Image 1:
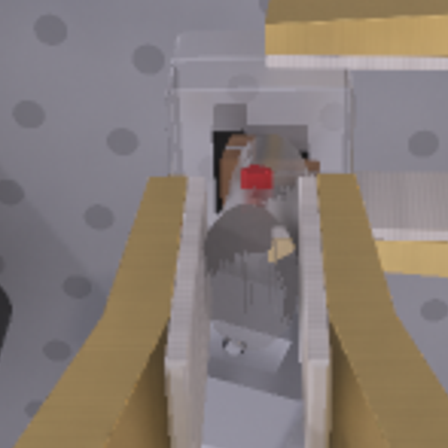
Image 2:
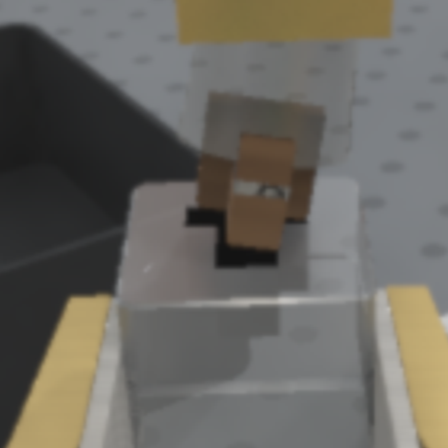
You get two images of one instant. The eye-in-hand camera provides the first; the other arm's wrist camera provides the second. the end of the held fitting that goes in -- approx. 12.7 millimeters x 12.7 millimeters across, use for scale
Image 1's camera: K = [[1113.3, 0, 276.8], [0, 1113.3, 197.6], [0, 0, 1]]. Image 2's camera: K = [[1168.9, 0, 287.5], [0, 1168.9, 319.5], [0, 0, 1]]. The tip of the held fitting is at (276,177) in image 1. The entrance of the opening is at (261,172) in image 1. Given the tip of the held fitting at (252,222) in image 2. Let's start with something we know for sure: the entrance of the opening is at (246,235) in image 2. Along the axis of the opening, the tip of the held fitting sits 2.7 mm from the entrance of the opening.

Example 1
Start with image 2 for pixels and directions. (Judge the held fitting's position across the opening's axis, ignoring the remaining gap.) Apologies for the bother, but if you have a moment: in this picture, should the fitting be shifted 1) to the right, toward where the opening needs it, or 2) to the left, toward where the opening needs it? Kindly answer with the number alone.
2

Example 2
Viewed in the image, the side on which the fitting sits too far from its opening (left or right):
Right

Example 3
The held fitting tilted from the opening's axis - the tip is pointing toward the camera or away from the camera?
Toward

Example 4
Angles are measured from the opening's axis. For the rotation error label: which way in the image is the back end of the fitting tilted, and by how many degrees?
Right, 10°

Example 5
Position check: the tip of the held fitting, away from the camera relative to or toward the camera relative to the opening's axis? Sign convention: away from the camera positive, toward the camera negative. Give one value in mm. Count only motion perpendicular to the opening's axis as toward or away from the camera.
-2.2

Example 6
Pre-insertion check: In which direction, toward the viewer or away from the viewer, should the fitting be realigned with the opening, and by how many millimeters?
Away from the viewer, 2.2 mm
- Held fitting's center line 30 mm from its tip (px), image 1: (254,258)
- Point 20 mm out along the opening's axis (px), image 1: (260,245)
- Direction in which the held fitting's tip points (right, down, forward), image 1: [0.09, -0.34, 0.94]
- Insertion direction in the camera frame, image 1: [-0.01, -0.50, 0.87]
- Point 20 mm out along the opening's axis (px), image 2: (238,63)
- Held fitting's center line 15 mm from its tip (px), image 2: (271,89)
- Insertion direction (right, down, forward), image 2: [0.02, 0.83, 0.56]
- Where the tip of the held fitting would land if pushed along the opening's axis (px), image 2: (253,244)
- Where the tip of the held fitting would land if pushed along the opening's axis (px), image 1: (276,168)
